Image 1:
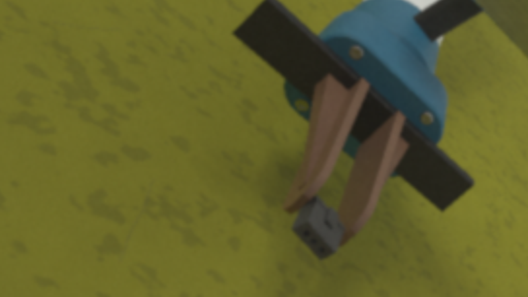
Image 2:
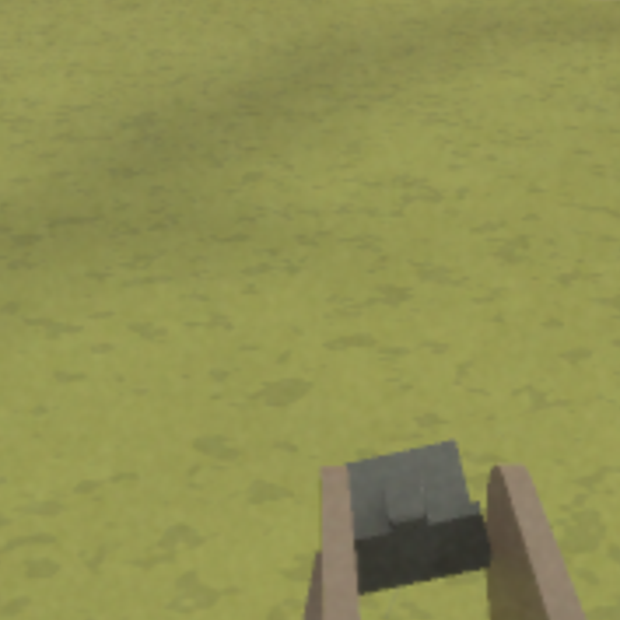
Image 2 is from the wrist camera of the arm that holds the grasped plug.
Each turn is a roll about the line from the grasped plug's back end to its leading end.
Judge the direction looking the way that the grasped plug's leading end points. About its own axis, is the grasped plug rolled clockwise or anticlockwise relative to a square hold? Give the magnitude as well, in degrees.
Anticlockwise, 13.8 deg

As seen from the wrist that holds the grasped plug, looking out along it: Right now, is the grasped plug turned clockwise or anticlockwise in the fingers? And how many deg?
Anticlockwise, 13.8 deg

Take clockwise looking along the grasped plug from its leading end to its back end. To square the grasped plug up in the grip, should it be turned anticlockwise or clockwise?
Anticlockwise

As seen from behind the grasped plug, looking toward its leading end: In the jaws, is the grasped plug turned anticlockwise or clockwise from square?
Anticlockwise

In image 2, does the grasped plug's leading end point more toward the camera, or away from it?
Away
